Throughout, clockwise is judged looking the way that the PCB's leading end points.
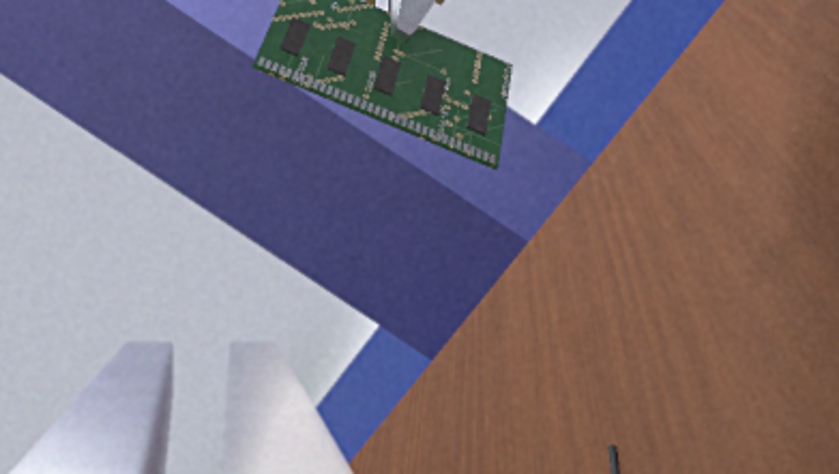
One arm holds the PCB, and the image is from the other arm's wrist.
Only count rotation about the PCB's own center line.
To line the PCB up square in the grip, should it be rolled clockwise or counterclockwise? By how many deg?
7° counterclockwise
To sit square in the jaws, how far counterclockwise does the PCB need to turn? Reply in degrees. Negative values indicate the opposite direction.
7
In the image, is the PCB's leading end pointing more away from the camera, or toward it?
Toward
